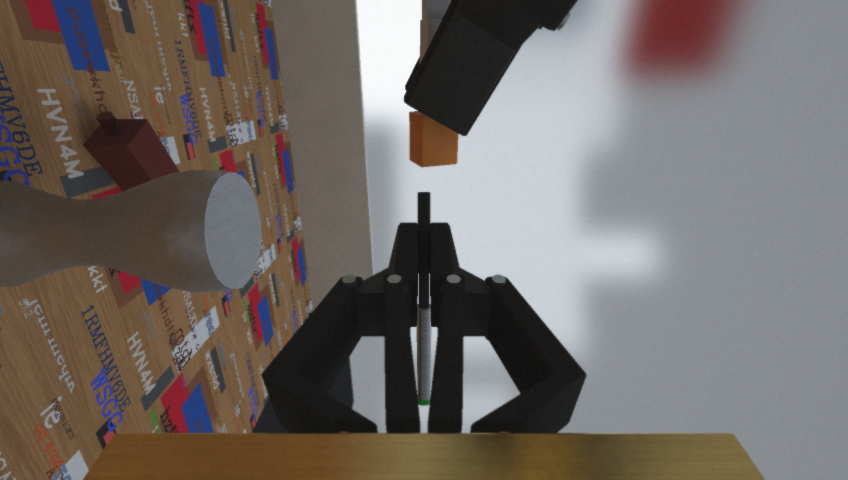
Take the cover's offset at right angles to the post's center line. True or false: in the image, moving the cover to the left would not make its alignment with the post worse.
True
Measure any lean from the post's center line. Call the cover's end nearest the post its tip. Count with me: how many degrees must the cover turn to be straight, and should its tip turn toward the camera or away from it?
8 degrees, away from the camera.
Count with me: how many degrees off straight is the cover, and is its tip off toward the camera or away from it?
8 degrees, toward the camera.
